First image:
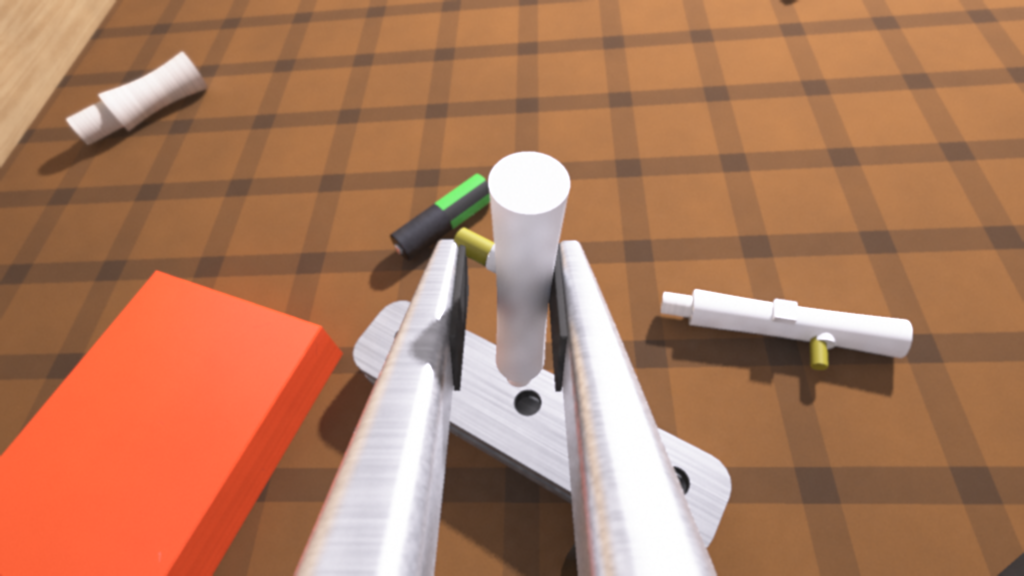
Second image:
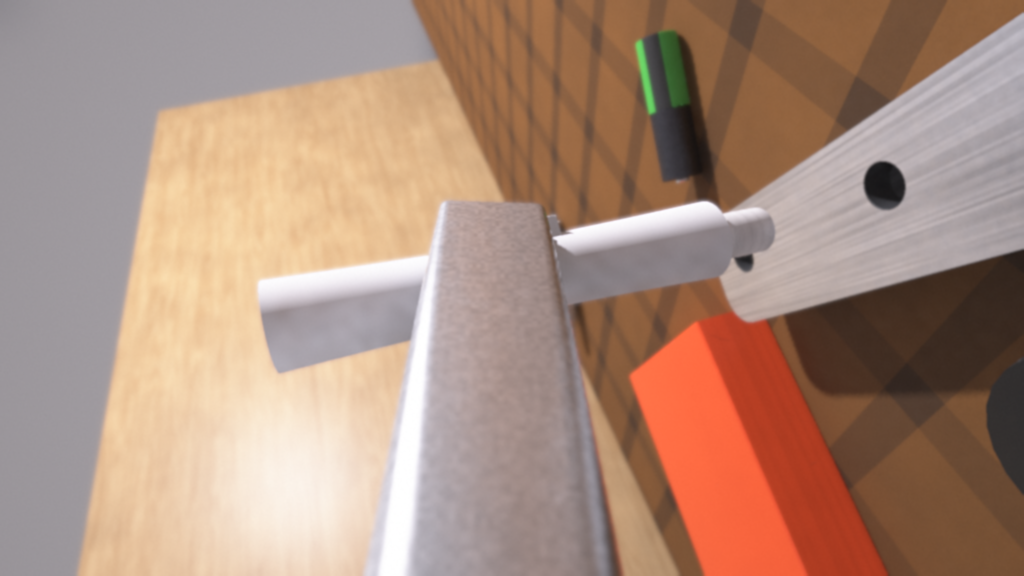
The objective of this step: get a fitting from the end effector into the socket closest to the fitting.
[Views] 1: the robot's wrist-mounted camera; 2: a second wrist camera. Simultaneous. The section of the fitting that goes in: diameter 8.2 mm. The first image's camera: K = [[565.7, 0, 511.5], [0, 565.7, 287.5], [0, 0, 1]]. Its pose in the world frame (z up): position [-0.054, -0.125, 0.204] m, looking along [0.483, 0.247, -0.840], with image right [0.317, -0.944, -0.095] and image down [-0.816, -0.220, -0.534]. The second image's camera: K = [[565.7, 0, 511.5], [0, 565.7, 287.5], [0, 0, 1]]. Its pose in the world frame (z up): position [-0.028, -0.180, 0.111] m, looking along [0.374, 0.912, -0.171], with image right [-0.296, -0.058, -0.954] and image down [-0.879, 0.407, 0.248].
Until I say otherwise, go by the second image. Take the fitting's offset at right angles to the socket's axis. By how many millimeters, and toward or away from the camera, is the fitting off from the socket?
1.1 mm toward the camera.
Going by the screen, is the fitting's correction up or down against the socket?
The correction is up on the screen.
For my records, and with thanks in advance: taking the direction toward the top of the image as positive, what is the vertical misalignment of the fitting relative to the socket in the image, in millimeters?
-2.1 mm
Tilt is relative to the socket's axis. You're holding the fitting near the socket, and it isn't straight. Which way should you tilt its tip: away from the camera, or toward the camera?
toward
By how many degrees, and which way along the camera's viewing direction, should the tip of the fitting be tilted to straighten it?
5° toward the camera
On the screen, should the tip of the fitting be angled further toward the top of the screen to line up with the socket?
Yes
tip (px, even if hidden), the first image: [519, 375]
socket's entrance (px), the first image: [527, 402]
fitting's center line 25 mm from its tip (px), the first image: [520, 338]
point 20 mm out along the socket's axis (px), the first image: [523, 379]
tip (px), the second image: [759, 229]
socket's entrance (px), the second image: [883, 185]
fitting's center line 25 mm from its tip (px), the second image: [640, 253]
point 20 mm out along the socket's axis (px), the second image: [795, 208]
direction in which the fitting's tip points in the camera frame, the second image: [0.95, -0.19, 0.26]
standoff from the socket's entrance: 29.0 mm
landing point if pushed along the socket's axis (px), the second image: [891, 195]
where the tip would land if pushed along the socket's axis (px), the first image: [526, 409]
